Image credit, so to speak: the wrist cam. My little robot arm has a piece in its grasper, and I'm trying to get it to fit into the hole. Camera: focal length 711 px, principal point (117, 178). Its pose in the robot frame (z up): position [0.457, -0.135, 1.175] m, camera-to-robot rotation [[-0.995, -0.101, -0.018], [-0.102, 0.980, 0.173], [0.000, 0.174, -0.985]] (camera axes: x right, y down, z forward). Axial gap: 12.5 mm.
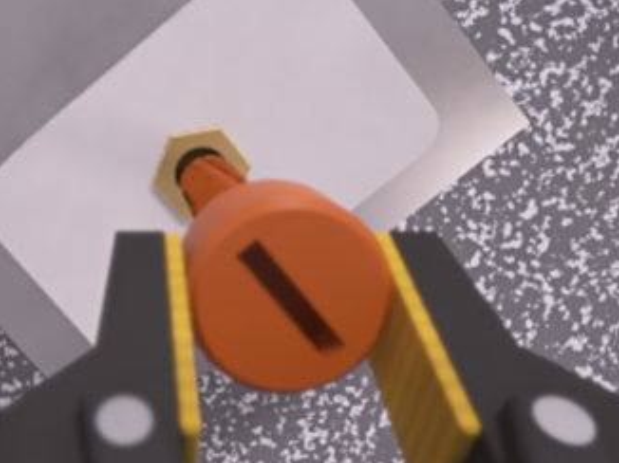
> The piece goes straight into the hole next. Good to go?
Yes. It's lined up and straight, so push it straight in.
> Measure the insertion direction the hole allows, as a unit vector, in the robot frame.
[0.00, 0.00, -1.00]
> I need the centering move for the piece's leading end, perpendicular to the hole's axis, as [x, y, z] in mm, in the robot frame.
[0.0, 0.1, 0.0]
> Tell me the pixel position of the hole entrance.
(202, 174)
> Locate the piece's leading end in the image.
(209, 183)
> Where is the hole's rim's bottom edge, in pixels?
(201, 201)
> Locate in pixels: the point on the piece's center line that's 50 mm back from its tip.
(256, 251)
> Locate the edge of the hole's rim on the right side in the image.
(229, 174)
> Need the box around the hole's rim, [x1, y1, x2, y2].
[174, 146, 229, 201]
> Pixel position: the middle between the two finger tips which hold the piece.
(268, 273)
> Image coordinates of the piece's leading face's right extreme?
(237, 183)
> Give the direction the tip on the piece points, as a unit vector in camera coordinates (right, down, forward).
[0.00, -0.17, 0.98]
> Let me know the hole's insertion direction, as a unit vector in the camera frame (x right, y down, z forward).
[0.00, -0.17, 0.98]
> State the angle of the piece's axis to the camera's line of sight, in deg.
13°
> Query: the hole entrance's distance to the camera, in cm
15.8 cm
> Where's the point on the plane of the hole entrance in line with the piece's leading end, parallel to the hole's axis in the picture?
(202, 173)
